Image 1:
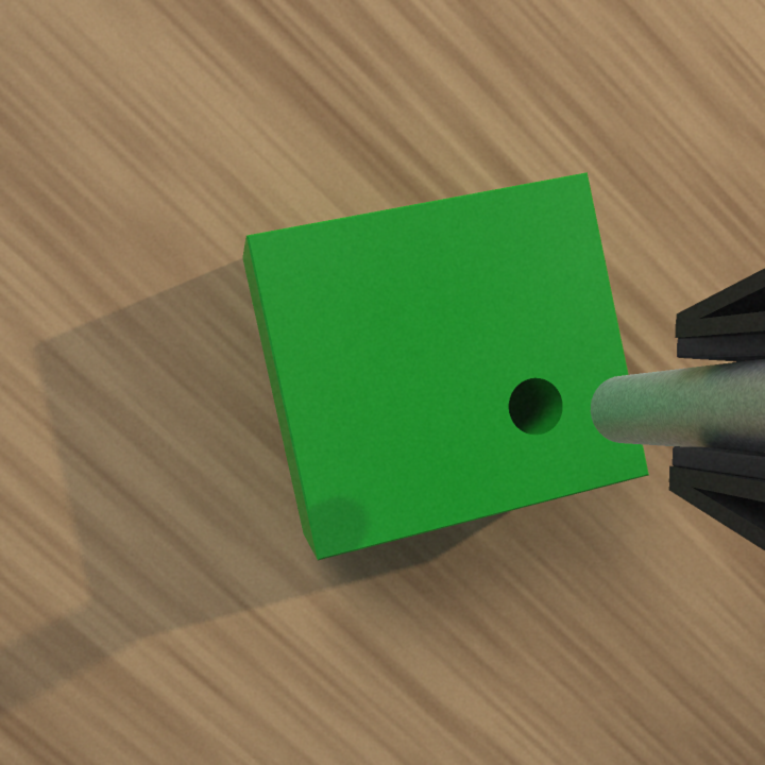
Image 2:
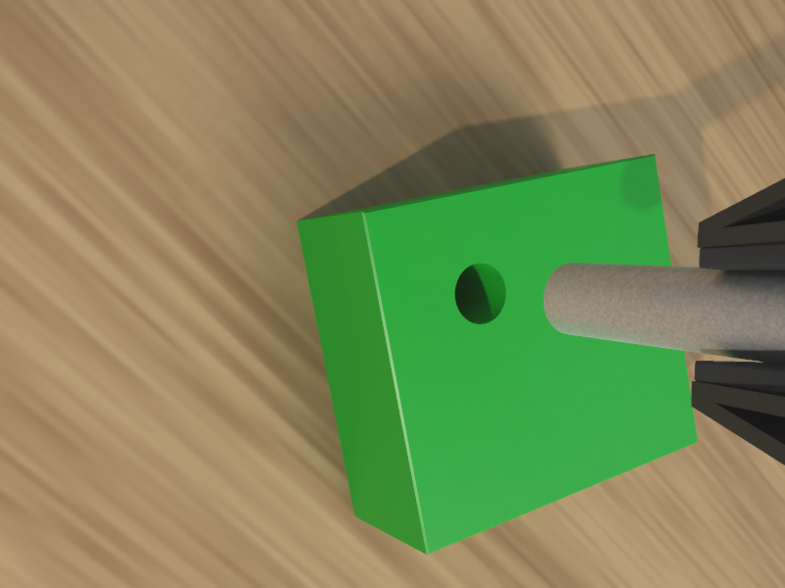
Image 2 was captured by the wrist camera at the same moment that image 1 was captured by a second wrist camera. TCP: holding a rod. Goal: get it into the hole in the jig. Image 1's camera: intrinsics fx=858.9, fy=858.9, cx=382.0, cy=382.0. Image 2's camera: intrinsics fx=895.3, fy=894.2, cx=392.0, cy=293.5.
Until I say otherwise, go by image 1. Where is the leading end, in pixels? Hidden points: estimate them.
(620, 409)
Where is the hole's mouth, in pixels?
(535, 406)
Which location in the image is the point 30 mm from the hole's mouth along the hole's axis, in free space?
(603, 411)
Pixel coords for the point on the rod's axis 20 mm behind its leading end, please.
(680, 407)
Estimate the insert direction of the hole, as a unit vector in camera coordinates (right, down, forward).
[-0.18, 0.00, 0.98]
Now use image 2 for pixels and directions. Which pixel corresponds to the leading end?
(567, 298)
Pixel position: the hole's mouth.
(480, 293)
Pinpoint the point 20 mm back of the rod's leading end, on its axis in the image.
(671, 307)
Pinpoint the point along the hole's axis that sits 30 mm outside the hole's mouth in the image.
(593, 296)
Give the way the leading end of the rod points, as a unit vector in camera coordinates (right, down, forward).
[-0.51, -0.06, 0.86]
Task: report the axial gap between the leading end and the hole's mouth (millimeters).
28.3 mm
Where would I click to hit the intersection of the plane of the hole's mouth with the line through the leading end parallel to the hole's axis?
(463, 294)
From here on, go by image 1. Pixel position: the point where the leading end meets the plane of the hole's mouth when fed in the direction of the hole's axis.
(553, 405)
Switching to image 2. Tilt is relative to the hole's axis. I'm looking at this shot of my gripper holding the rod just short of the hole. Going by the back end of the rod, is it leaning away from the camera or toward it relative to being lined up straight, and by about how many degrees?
Away from the camera, 2°
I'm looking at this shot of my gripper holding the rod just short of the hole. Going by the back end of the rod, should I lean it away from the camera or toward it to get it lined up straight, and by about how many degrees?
Toward the camera, 2°
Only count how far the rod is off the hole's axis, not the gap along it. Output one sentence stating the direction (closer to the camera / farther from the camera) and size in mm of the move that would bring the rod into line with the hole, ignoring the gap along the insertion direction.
Move it 3.6 mm farther from the camera.
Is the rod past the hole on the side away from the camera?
No
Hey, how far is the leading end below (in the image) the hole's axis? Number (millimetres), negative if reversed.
0.3
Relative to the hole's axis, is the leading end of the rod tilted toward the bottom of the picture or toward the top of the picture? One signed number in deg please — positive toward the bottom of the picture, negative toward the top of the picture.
-2
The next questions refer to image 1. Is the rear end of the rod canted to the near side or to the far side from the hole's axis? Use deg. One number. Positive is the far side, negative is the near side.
-2
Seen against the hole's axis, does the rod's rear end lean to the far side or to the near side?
Near side
